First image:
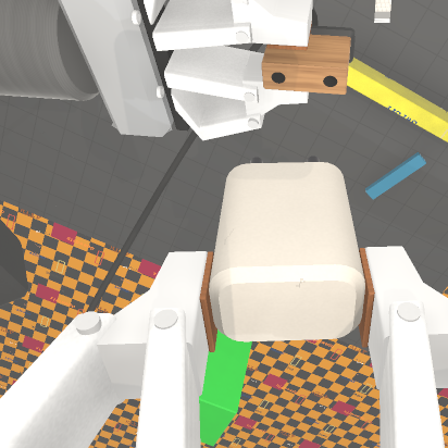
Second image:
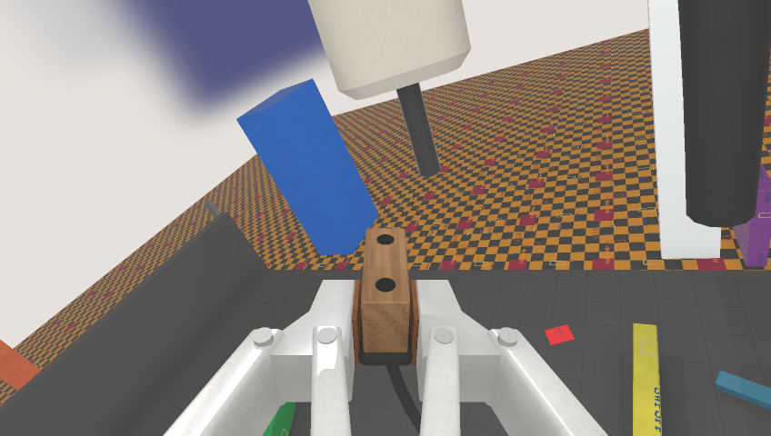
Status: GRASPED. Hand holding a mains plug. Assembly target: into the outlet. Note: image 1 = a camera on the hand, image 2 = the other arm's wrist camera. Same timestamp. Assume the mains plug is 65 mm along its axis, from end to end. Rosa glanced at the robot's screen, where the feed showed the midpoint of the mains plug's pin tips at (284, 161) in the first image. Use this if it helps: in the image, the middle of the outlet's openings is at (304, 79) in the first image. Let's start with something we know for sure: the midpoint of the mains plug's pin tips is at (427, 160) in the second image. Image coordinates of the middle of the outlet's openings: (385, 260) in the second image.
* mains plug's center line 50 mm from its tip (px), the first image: (287, 266)
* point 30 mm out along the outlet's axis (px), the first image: (293, 138)
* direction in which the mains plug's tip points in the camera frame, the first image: [-0.04, -0.57, 0.82]
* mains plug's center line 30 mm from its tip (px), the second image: (388, 15)
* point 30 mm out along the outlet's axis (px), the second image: (385, 161)
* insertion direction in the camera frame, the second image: [0.00, 0.83, 0.56]
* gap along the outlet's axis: 31.7 mm
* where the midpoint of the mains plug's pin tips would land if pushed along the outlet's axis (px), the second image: (420, 267)
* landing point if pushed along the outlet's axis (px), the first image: (296, 98)

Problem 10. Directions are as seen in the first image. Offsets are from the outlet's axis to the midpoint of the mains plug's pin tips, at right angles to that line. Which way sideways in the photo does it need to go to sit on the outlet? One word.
right

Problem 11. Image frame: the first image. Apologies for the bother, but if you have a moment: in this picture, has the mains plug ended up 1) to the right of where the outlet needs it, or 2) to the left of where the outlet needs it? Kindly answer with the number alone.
2

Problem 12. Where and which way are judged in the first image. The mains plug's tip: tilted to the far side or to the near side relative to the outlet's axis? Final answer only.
far side

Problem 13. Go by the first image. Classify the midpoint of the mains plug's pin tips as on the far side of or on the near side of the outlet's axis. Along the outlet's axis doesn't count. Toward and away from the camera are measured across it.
far side

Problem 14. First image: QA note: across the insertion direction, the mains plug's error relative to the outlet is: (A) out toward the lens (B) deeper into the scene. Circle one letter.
B

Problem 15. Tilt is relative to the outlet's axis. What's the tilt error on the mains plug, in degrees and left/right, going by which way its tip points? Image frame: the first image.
6° left

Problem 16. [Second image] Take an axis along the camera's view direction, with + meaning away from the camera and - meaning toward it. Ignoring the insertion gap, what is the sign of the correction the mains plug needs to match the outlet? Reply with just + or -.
+

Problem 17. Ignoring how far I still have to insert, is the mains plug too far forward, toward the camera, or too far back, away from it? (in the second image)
It's too far forward.
